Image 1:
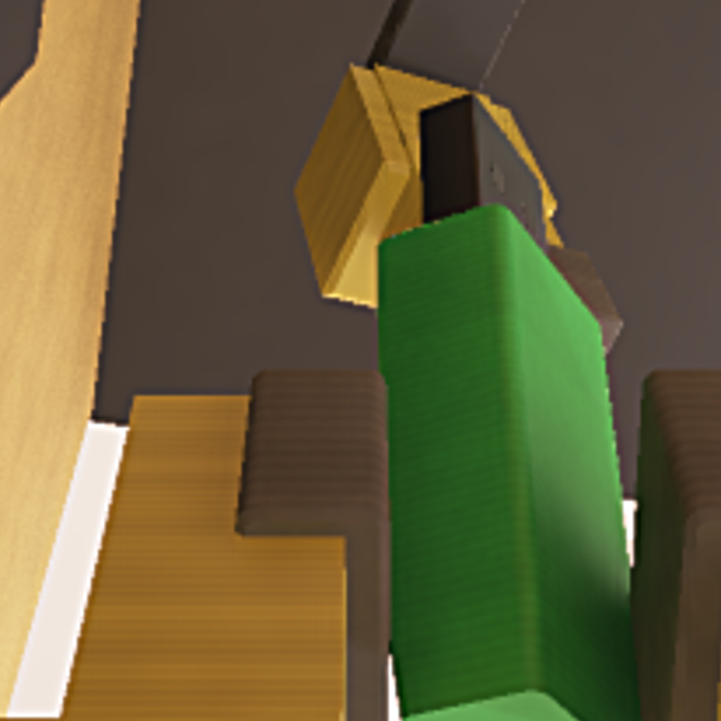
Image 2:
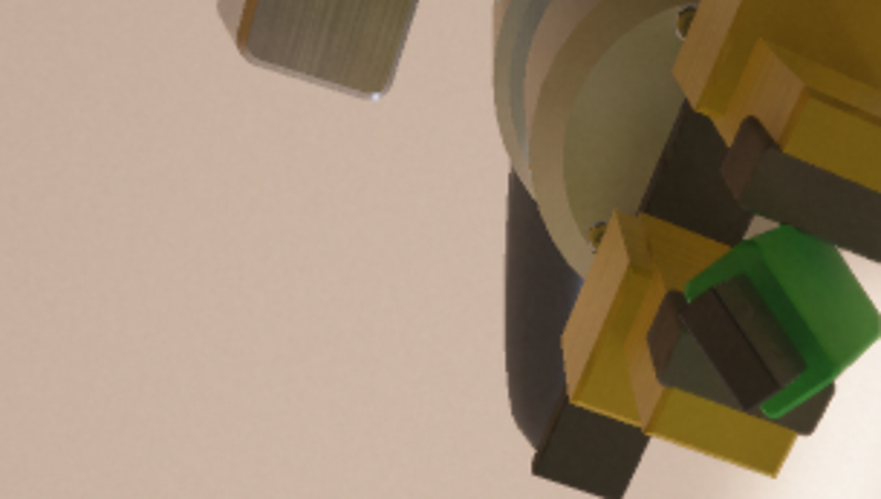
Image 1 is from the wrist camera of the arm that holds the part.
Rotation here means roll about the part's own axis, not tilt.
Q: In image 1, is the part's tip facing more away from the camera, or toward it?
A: Away
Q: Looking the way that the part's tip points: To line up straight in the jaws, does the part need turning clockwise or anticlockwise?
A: Clockwise
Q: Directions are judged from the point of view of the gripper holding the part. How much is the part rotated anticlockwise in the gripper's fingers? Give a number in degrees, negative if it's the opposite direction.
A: 29
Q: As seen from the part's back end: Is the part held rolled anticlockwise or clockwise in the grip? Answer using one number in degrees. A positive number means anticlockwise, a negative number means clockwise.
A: 29
